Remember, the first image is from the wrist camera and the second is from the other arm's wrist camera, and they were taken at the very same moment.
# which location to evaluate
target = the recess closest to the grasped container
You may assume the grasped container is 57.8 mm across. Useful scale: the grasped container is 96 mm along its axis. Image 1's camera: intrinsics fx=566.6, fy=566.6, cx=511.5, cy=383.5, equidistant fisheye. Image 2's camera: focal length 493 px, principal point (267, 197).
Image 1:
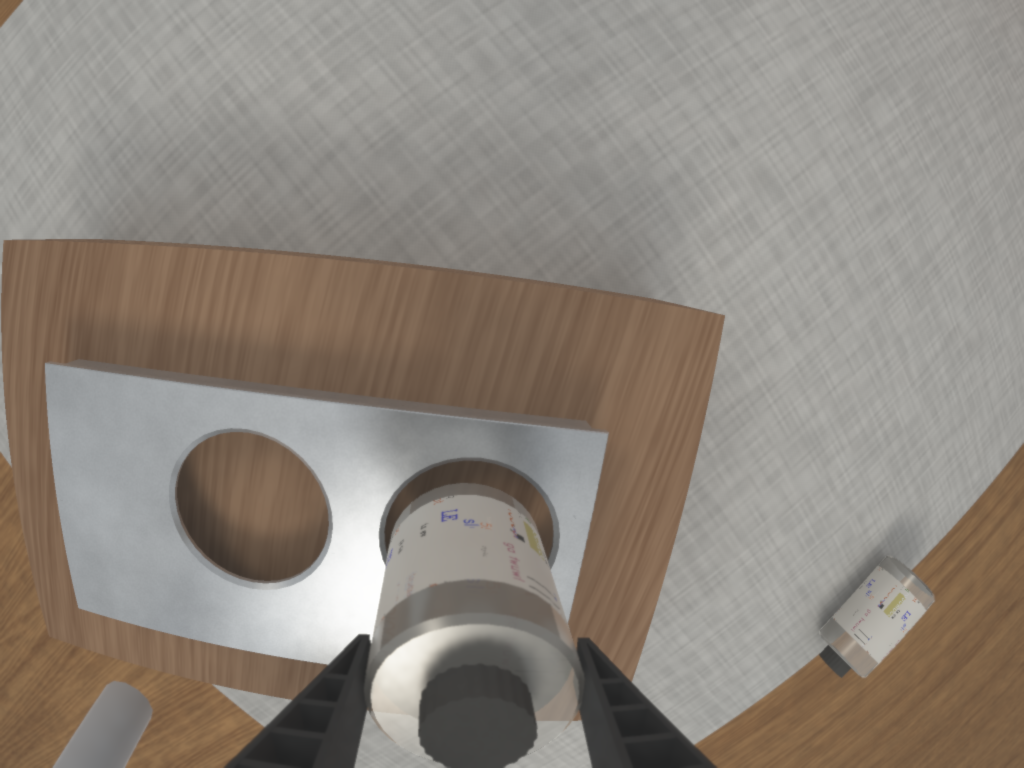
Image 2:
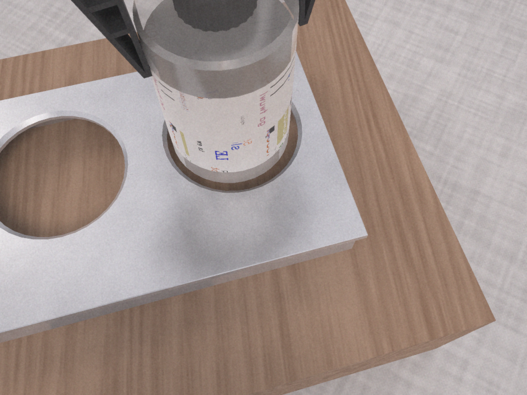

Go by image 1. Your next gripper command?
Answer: It's lined up and straight, so guide it straight in.
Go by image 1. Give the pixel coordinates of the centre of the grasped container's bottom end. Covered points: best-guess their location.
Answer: (465, 549)
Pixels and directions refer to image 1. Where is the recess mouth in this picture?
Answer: (469, 542)
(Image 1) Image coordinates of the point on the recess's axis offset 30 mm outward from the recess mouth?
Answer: (472, 584)
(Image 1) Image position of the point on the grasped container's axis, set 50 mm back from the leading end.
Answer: (470, 627)
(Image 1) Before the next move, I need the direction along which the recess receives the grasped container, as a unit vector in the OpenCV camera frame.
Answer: [-0.10, -0.22, 0.97]
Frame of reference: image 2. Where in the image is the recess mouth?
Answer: (232, 129)
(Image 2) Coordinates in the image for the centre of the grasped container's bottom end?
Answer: (230, 133)
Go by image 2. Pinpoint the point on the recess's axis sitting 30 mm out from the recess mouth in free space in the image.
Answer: (228, 93)
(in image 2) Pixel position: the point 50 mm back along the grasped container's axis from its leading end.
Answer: (223, 66)
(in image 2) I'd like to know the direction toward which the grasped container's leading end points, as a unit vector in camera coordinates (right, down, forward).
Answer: [-0.01, 0.42, 0.91]
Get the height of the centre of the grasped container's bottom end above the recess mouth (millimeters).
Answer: 1.4 mm
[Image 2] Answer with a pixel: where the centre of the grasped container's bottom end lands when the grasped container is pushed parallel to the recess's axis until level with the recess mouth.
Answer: (230, 134)
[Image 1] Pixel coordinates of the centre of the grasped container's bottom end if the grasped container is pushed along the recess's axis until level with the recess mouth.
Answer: (465, 547)
